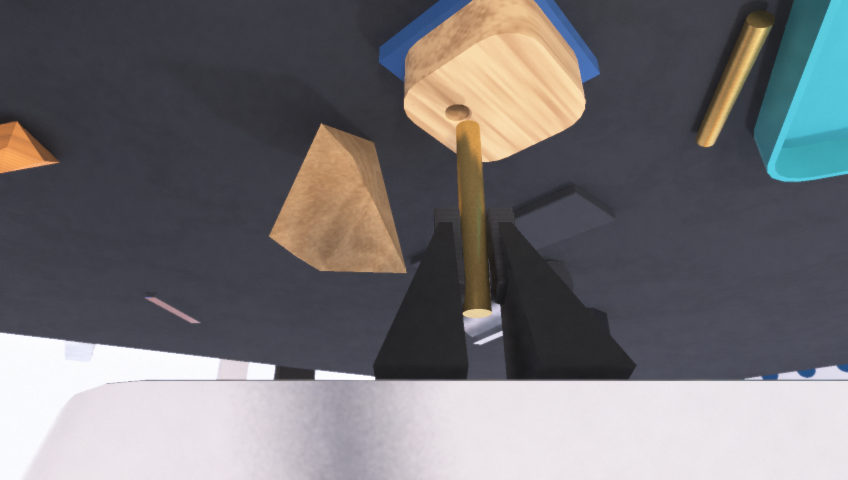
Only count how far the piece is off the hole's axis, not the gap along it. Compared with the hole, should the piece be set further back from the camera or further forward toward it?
Further back
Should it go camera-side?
No.
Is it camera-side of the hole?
Yes.
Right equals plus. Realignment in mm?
-3.1 mm
